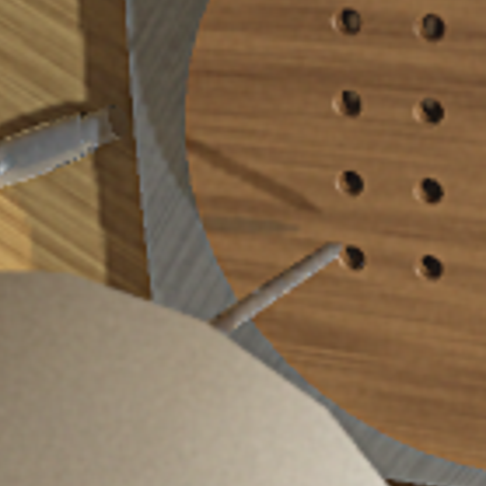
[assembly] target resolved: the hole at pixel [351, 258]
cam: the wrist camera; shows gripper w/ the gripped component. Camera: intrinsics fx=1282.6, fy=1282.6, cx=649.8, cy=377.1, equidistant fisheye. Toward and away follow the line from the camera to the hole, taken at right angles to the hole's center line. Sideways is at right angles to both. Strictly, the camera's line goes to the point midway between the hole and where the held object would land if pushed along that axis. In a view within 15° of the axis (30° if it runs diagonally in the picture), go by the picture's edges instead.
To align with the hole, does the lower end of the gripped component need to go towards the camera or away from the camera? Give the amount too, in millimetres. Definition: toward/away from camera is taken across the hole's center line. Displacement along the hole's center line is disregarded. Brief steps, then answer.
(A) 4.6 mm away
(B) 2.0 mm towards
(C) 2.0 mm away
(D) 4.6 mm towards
Tip at (341, 244), hole at (351, 258)
Gap along the axis ≈ 6.2 mm
Pushed straight in, it lands at (357, 225)
Its miss has a component of 29.3 px towards the camera
Scale that way ≈ 6.39 px/mm
Offset = 29.3 / 6.39 = 4.6 mm
=> A
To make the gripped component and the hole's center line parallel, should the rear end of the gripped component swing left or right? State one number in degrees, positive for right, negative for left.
7
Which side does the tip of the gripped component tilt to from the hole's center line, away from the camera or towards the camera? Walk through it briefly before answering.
If it were straight, the gripped component would be seen about 32° from end-on
It's seen about 27° from end-on
Its rear end leans 32 - 27 = 5° towards the camera, so its tip points away from the camera
=> away
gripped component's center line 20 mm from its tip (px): (274, 288)
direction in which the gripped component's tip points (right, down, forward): [0.16, -0.34, 0.92]
